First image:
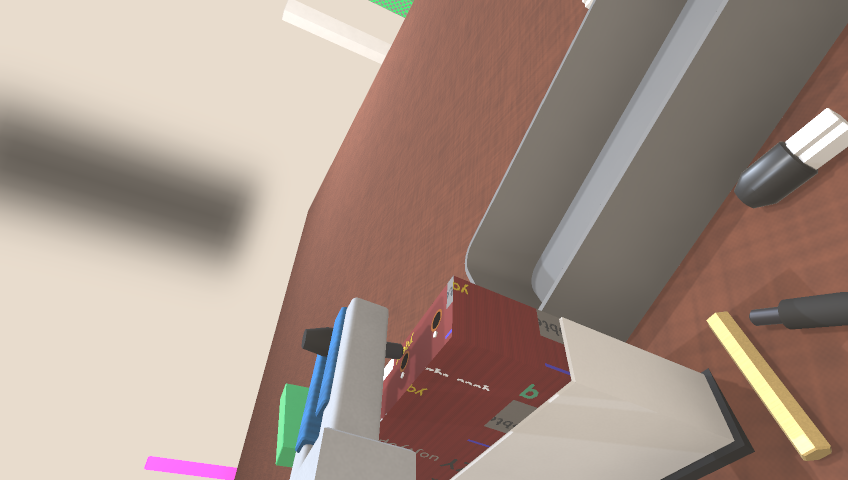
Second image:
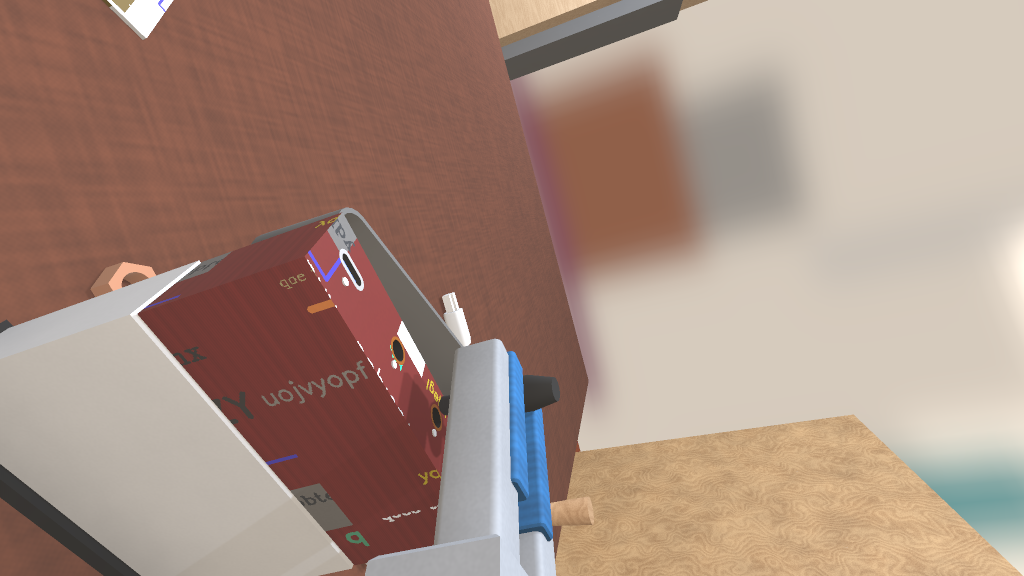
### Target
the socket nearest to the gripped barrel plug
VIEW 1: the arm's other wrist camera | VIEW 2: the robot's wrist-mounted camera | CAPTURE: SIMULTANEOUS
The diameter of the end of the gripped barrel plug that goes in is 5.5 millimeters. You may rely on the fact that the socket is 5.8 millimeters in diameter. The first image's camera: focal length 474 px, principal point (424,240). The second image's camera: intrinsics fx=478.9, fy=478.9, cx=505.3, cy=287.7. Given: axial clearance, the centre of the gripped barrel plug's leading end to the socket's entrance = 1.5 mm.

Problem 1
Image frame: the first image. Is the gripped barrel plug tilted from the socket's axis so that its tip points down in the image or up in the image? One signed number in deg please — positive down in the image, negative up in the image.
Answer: -11
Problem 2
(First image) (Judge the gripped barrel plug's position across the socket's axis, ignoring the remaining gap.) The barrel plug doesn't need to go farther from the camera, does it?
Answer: No, it doesn't.
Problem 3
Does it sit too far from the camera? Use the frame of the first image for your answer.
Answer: Yes.
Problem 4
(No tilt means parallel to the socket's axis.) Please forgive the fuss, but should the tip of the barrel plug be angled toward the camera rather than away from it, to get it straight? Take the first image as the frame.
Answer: Yes
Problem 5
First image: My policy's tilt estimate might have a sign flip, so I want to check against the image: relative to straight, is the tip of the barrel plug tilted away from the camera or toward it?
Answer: The tip is tilted away from the camera.
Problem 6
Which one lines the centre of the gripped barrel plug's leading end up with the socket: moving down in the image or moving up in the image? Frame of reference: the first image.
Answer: Down
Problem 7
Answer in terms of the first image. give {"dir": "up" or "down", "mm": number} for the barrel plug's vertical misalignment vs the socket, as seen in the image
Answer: {"dir": "up", "mm": 2.7}
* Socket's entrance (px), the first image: (404,361)
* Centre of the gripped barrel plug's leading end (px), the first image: (401,351)
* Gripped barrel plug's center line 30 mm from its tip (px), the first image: (316,340)
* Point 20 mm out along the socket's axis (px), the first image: (350,342)
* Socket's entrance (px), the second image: (436,417)
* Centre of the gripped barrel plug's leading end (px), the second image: (442,405)
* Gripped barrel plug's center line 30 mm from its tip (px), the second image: (541,391)
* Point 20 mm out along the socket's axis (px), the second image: (504,399)
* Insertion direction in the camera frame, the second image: [-0.94, 0.29, 0.17]
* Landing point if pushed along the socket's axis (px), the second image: (437,407)
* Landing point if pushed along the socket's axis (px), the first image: (405,353)
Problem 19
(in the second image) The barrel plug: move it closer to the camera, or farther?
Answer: Closer
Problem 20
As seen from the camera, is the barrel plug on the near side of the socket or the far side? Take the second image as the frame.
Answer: far
